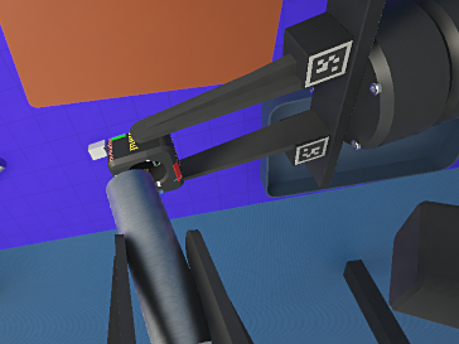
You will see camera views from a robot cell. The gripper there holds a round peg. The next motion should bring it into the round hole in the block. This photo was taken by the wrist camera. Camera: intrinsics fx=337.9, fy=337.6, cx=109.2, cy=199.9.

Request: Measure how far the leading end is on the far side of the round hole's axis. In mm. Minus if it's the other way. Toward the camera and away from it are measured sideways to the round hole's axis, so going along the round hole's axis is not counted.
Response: -35.1

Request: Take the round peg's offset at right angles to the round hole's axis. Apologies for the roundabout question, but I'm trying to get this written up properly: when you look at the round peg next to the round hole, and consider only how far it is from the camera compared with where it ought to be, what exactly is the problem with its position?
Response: It's too close to the camera

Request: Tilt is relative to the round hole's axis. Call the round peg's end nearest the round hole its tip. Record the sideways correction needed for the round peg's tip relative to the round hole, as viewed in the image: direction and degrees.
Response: Right, 11°

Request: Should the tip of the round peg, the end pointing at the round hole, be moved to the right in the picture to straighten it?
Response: Yes

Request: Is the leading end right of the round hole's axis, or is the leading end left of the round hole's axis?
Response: Left

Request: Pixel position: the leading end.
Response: [129, 185]

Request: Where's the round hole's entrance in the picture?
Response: [146, 175]

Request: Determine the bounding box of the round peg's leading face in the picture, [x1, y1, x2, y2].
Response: [105, 169, 152, 199]

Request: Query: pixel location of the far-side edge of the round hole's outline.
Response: [148, 186]

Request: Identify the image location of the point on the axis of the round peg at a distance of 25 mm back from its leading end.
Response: [150, 245]

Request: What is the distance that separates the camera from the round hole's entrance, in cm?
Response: 16.9 cm

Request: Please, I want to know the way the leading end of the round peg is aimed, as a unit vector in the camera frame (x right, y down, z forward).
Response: [-0.24, -0.80, 0.54]

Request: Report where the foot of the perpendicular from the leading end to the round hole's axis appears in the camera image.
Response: [154, 228]

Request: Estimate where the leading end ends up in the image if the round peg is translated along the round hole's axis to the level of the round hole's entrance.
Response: [123, 126]

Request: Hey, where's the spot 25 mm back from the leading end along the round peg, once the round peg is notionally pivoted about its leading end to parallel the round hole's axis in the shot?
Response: [135, 248]
